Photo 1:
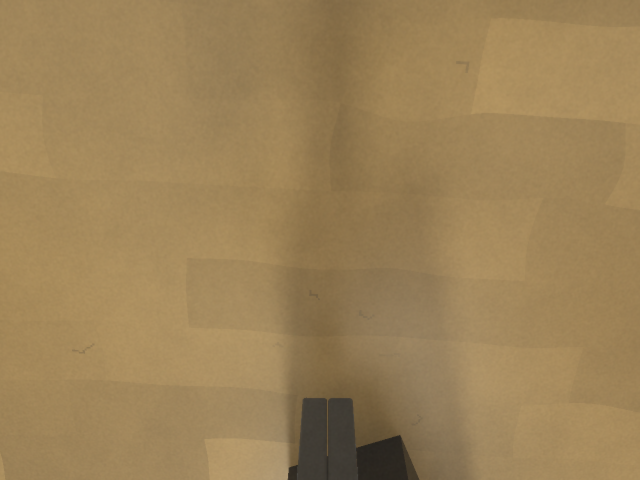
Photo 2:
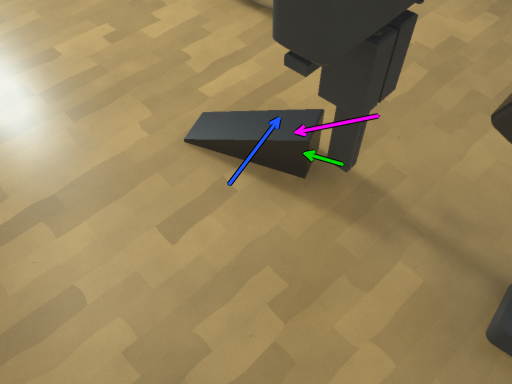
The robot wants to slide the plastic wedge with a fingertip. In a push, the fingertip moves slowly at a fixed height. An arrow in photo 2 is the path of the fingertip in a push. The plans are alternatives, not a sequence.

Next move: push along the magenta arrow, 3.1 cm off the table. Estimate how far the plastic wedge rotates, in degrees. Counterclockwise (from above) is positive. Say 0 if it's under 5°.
-14

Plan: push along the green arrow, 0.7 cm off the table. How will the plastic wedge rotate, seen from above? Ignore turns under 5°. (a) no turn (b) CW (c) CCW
a

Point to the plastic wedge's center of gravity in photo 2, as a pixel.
[268, 137]
